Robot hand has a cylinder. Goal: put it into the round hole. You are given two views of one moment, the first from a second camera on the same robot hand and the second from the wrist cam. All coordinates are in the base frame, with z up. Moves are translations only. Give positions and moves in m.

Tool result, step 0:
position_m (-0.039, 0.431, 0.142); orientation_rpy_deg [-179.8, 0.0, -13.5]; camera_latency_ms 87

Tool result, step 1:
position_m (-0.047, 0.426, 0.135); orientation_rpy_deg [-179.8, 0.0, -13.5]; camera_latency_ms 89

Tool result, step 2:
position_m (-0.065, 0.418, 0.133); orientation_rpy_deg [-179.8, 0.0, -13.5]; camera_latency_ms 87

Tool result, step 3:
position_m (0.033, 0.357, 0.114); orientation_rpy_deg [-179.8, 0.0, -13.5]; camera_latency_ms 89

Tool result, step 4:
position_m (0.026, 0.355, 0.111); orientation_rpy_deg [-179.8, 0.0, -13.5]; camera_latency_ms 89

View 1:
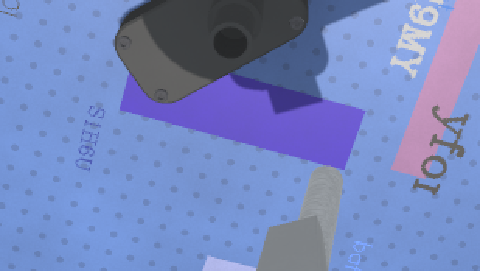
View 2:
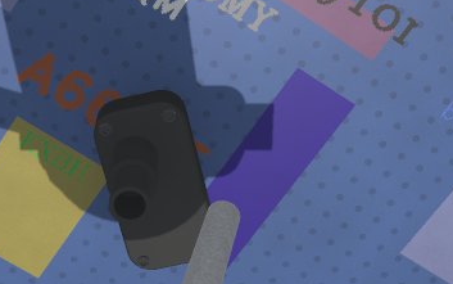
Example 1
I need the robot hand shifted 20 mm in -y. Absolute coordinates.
(0.026, 0.335, 0.111)
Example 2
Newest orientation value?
[-179.8, 0.0, -13.5]
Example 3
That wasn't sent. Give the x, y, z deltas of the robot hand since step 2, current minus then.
(0.091, -0.063, -0.022)
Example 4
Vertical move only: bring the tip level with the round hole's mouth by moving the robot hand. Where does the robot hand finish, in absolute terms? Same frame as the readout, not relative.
(0.026, 0.355, 0.065)
